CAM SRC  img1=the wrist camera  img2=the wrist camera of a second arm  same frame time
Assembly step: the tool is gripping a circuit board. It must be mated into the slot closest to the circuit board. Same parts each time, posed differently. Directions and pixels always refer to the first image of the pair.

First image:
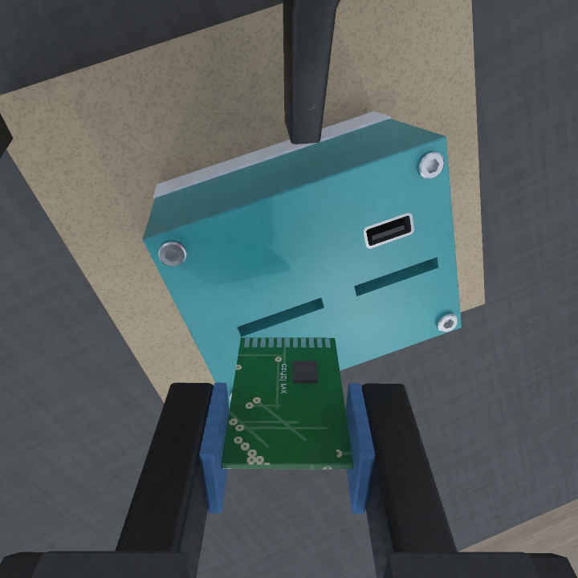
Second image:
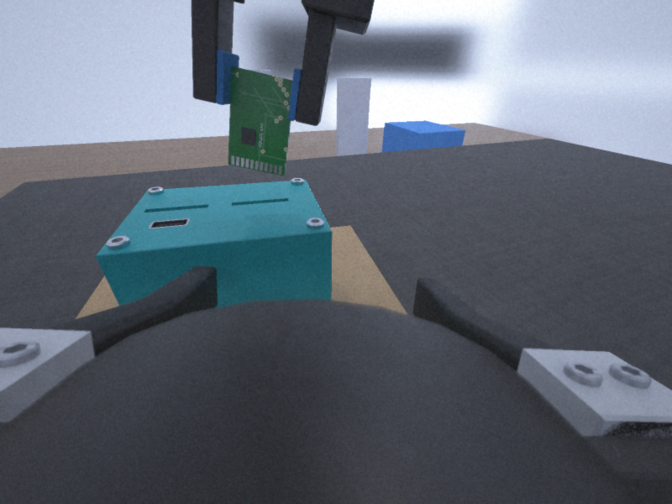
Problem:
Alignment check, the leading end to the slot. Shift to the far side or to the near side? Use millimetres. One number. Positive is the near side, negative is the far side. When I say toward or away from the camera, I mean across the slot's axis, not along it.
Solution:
-3.7
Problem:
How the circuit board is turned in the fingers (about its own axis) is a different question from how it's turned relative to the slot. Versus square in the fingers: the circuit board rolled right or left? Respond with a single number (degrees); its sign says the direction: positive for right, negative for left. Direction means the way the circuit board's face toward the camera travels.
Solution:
0.0
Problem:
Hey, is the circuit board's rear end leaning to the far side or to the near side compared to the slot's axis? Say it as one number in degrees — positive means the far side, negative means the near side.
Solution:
0.3
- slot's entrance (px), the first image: [281, 317]

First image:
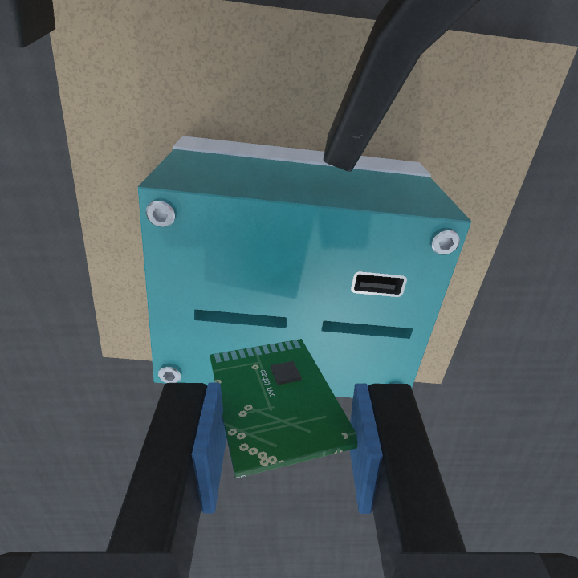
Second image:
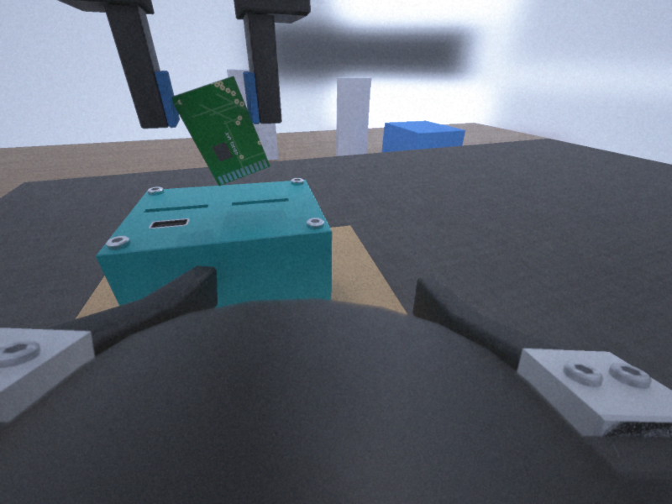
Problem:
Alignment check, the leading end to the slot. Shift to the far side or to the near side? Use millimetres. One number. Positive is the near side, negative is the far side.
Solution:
-0.9
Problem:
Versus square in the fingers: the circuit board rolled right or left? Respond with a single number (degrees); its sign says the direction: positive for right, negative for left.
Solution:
-0.8
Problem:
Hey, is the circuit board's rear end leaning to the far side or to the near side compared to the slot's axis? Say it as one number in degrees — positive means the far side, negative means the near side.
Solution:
-7.9
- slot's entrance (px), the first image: [240, 318]
